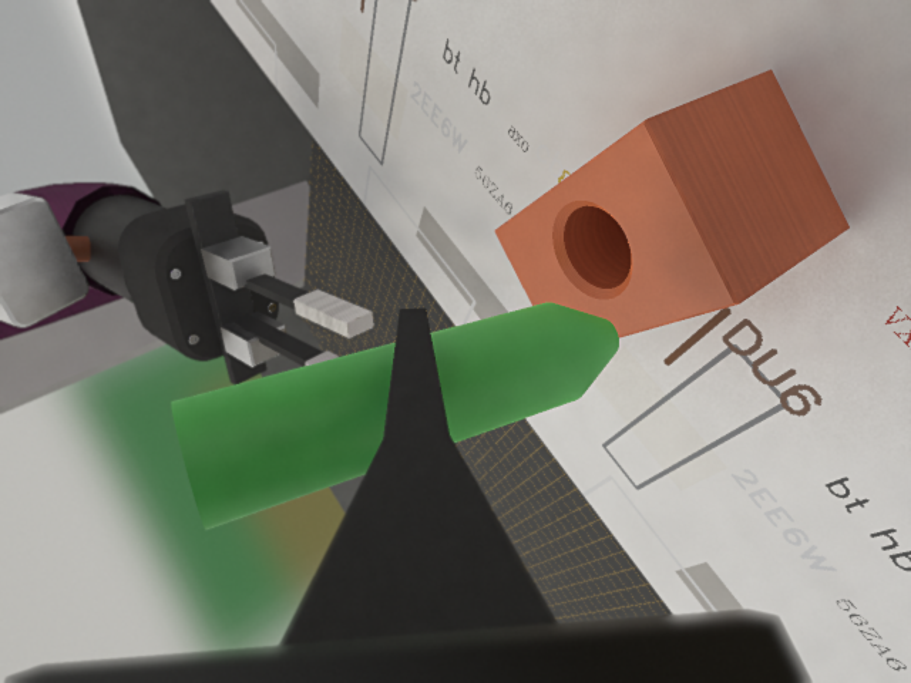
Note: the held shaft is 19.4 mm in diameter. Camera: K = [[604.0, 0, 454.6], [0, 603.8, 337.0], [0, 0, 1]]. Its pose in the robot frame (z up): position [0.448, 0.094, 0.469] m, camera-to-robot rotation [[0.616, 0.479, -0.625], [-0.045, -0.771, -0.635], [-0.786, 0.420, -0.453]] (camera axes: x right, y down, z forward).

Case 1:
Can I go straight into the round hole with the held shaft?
No. Tilt the held shaft's rear end 12 deg toward the bottom of the picture and 3 deg to the near side, pivoting on its tip. Move the held shaft 17.9 mm toward the top of the picture and 17.2 mm to the far side. Then slide it straight in.
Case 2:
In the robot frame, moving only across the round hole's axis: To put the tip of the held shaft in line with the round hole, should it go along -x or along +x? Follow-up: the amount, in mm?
24.8 mm -x
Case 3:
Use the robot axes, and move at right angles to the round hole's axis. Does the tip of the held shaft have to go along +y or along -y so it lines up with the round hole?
-y
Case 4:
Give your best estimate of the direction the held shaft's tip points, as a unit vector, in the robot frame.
[0.19, -0.10, -0.98]
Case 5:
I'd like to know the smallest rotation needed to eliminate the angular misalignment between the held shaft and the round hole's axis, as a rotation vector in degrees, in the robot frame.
[6, 11, 0]
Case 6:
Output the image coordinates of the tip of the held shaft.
(606, 337)
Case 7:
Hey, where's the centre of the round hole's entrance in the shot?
(590, 251)
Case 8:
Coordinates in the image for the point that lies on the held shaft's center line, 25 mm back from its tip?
(497, 370)
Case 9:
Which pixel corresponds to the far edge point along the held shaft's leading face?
(595, 341)
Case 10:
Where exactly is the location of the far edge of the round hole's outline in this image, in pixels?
(566, 267)
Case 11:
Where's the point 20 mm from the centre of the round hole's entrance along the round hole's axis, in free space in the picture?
(529, 282)
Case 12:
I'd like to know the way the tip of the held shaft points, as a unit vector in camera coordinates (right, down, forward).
[0.89, -0.24, 0.39]
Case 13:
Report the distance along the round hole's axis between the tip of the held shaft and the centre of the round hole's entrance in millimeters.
22.9 mm
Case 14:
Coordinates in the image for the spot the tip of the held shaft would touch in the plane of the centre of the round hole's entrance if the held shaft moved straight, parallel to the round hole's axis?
(678, 292)
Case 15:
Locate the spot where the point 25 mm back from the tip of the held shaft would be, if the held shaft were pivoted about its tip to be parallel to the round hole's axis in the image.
(511, 395)
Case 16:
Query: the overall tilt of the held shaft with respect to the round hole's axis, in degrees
12
